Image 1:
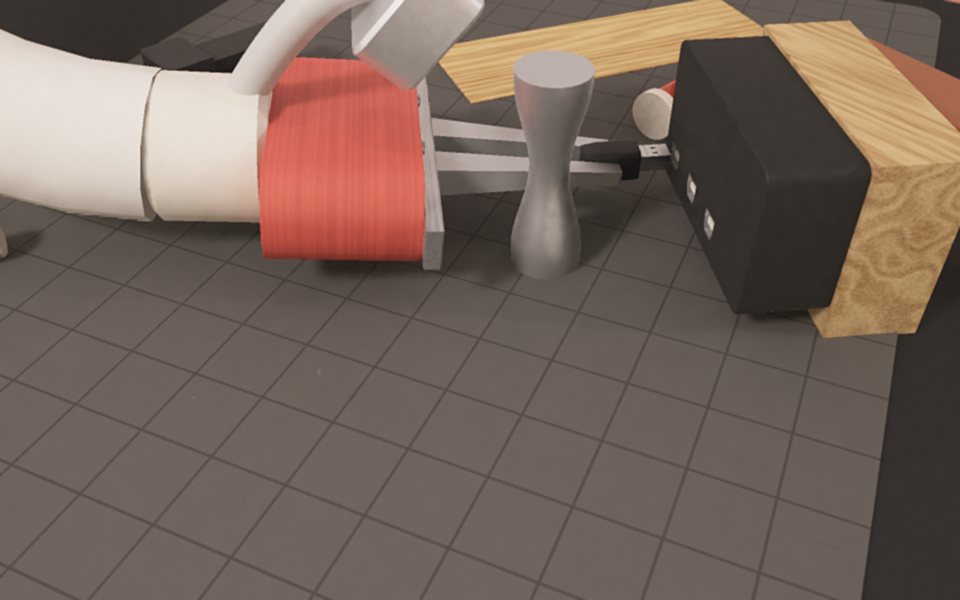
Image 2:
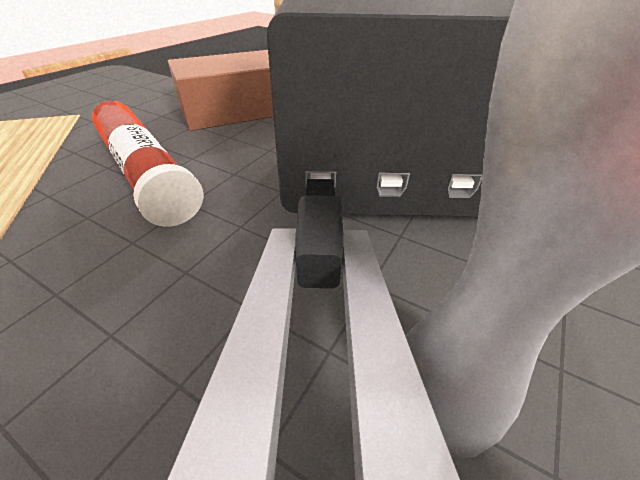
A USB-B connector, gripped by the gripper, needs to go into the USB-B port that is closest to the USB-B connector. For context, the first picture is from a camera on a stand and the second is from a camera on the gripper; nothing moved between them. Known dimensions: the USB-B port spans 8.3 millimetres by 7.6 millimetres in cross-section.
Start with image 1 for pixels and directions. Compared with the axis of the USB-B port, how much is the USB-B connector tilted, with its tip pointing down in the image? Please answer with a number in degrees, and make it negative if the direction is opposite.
0
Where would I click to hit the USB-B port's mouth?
(675, 157)
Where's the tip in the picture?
(667, 157)
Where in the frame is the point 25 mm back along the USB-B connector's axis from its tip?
(603, 161)
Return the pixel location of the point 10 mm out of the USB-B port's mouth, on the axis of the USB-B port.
(649, 158)
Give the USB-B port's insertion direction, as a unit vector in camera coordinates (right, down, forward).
[0.99, -0.07, 0.08]
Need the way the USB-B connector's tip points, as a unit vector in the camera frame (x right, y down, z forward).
[0.99, -0.07, 0.08]
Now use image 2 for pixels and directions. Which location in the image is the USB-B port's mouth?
(320, 183)
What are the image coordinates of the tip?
(320, 188)
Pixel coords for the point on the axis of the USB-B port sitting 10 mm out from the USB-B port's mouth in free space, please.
(320, 203)
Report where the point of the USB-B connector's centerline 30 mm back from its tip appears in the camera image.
(318, 261)
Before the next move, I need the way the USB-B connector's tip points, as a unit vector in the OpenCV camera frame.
[0.02, -0.68, 0.73]
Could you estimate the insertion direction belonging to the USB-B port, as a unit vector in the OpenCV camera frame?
[0.01, -0.68, 0.73]
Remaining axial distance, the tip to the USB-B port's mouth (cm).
0.30 cm
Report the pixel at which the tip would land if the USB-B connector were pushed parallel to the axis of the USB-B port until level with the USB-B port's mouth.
(320, 183)
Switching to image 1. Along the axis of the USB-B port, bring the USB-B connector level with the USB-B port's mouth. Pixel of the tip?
(675, 157)
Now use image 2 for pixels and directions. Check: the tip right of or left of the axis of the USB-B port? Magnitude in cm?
0.00 cm
